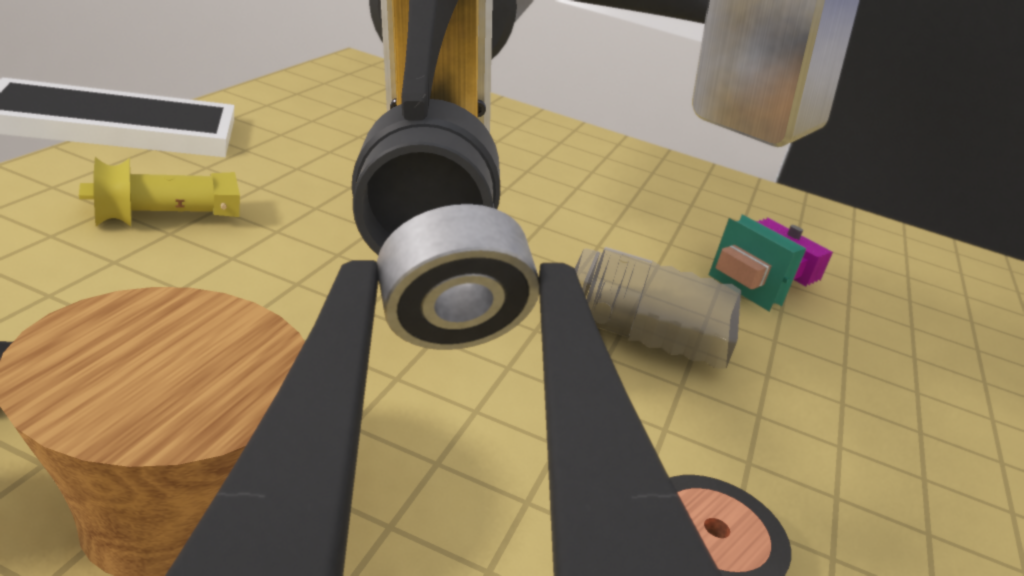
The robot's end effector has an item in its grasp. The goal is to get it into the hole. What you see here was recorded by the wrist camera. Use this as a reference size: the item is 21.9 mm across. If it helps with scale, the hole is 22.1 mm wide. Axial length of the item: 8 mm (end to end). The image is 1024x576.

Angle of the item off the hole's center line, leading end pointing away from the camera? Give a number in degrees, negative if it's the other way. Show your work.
Leading end at (453, 259)
10 mm back along its center line: (466, 313)
If it were straight, that would be at (450, 292)
The difference has a component of 22.6 px further from the camera
At about 6.52 px/mm, that's 22.6 / 6.52 = 3.5 mm
Its tail end leans asin(3.5 / 10) = 20° that way, so its leading end points nearer to the camera
Answer: -20
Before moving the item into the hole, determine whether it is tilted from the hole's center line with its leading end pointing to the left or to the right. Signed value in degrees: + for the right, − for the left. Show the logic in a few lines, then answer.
Leading end at (453, 259)
10 mm back along its center line: (466, 313)
If it were straight, that would be at (450, 292)
The difference has a component of 19.2 px to the right
At about 7.43 px/mm, that's 19.2 / 7.43 = 2.6 mm
Its tail end leans asin(2.6 / 10) = 15° that way, so its leading end points to the left
Answer: -15
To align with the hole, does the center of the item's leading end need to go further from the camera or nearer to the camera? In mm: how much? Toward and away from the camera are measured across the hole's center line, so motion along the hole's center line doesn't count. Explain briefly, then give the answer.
Leading end at (453, 259), hole at (422, 210)
Gap along the axis ≈ 34.1 mm
Pushed straight in, it lands at (459, 177)
Its miss has a component of 37.8 px nearer to the camera
Scale that way ≈ 5.17 px/mm
Offset = 37.8 / 5.17 = 7.3 mm
Answer: Further, 7.3 mm
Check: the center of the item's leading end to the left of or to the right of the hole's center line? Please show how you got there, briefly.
Leading end at (453, 259), hole at (422, 210)
Gap along the axis ≈ 34.1 mm
Pushed straight in, it lands at (459, 177)
Its miss has a component of 32.0 px to the right
Scale that way ≈ 5.56 px/mm
Offset = 32.0 / 5.56 = 5.8 mm
Answer: Right
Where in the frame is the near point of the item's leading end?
(469, 204)
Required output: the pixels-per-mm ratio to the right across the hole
5.5
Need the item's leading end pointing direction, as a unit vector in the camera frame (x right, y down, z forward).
[-0.23, -0.75, 0.62]
